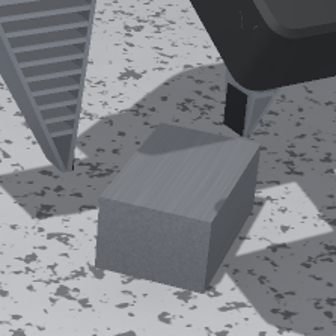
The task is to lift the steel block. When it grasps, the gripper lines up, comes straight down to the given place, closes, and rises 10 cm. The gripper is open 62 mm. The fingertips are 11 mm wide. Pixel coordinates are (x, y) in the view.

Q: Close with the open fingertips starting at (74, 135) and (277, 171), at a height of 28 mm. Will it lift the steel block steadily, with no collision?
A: No.
